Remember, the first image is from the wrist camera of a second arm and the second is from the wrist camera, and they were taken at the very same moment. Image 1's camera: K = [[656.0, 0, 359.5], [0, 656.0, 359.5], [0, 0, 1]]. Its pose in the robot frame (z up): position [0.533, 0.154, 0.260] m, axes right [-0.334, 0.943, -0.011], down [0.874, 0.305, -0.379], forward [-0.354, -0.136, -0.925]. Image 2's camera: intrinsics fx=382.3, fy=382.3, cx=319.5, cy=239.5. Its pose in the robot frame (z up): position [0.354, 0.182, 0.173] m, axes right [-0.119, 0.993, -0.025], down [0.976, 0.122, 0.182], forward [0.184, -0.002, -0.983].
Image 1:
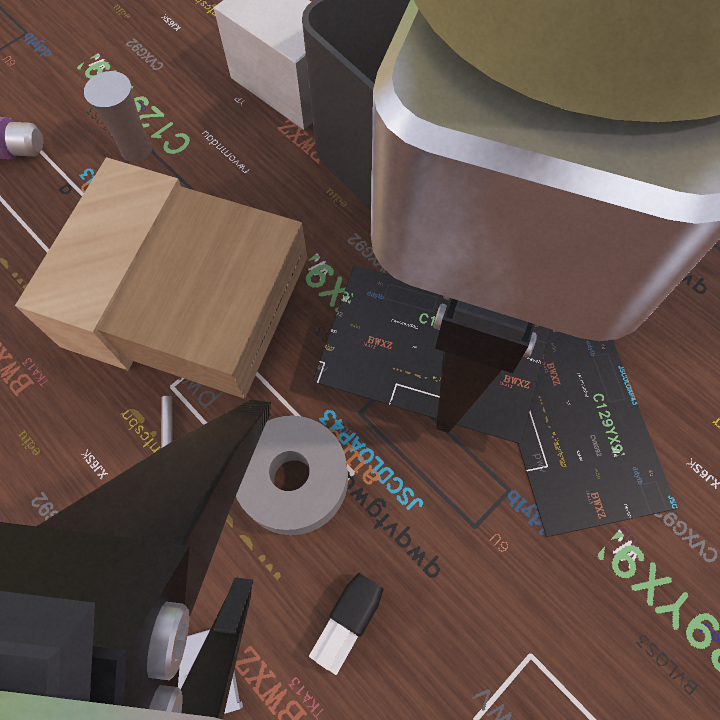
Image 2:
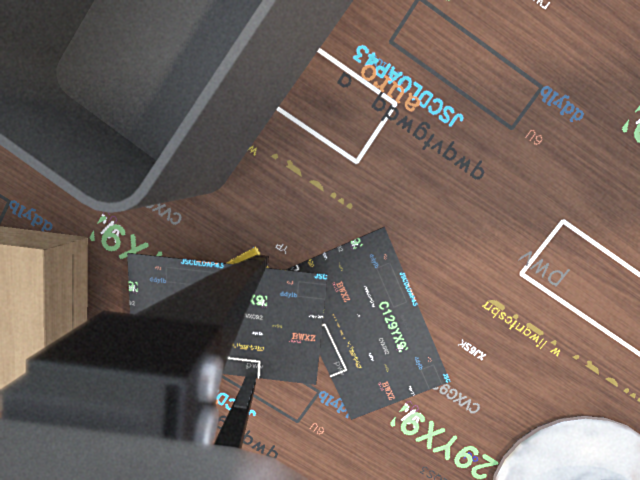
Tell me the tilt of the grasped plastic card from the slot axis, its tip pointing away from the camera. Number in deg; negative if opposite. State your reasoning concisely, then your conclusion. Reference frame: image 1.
If it were straight, the grasped plastic card would be seen about 79° from end-on
It's seen about 78° from end-on
Its back end leans 79 - 78 = 1° towards the camera, so its tip points away from the camera
Final answer: +1
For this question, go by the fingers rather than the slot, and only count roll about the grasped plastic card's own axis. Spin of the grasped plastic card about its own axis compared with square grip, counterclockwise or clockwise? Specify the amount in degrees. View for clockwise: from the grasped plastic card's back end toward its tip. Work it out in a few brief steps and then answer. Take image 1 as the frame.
Across its tip, its midline runs from (313, 378) to (352, 268)
Square in the fingers, that would run from (312, 376) to (353, 270)
So it's rolled about 5° counterclockwise
Final answer: 5° counterclockwise
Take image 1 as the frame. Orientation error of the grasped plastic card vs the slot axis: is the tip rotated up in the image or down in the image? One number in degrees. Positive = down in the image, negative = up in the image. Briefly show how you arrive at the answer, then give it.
Tip at (333, 321)
50 mm back along its center line: (449, 354)
If it were straight, that would be at (448, 358)
The difference has a component of 3.6 px up in the image
At about 2.46 px/mm, that's 3.6 / 2.46 = 1.5 mm
Its back end leans asin(1.5 / 50) = 2° that way, so its tip points down in the image
Final answer: +2
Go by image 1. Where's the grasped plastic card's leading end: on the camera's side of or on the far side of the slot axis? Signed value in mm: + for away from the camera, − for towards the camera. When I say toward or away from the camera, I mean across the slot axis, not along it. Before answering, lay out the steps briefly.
Image 1: tip at (333, 321), slot at (277, 308)
Image 2: tip at (130, 310), slot at (72, 314)
Let g be the gap along the axis, d the offset away from image 1's camera, and s the offset downward in image 1
s ≈ -1.9 mm
In image 1 it looks 23.9 mm out along the axis: 0.96 g + 0.28 d = 23.9
In image 2 it looks -4.6 mm across the axis (down is positive): -0.75 d + 0.66 s = -4.6
Solving: g = 23.6 mm, d = 4.5 mm
Final answer: +4.5
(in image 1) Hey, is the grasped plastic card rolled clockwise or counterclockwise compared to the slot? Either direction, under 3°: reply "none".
counterclockwise
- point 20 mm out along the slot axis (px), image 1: (322, 322)
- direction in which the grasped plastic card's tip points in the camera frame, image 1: [-0.95, -0.28, 0.15]
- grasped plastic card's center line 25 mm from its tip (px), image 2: (185, 316)
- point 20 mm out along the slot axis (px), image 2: (117, 319)
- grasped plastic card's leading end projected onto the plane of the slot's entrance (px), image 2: (77, 303)
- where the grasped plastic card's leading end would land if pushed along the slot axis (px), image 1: (281, 305)
